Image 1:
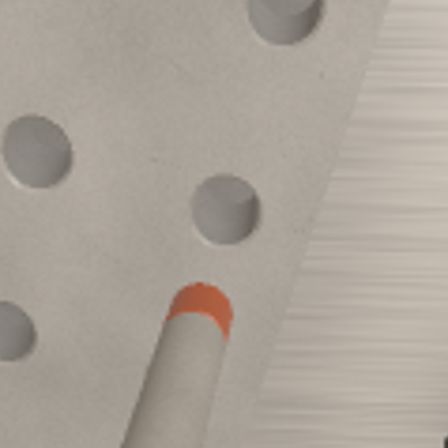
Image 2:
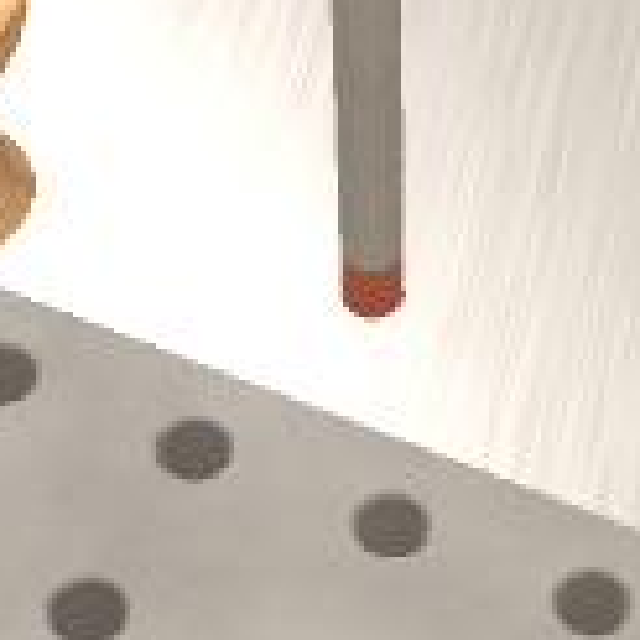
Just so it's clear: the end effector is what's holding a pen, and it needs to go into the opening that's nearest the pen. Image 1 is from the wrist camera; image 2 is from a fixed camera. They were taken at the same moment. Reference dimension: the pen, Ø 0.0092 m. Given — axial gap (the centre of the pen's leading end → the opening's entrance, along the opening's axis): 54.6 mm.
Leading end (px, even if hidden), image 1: x=201, y=312
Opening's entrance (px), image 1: x=224, y=213
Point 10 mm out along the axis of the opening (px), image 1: x=220, y=233
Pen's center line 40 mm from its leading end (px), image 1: x=165, y=435
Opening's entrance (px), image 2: x=393, y=524
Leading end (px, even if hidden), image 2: x=373, y=299
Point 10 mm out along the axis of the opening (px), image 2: x=395, y=486
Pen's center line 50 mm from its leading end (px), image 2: x=367, y=69
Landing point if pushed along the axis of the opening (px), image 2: x=364, y=518
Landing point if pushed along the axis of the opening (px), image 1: x=227, y=186

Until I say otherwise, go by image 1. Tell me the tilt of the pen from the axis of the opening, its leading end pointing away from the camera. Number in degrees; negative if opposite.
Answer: 1.9

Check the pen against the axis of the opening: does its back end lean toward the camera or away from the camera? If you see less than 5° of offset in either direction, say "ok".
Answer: ok

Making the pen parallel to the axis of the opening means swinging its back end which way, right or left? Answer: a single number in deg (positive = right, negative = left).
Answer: 1.8

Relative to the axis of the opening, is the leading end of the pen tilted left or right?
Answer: Right

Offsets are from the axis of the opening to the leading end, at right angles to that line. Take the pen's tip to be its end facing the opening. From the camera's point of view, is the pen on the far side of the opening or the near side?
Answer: The near side

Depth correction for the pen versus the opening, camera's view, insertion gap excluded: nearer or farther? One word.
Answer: farther
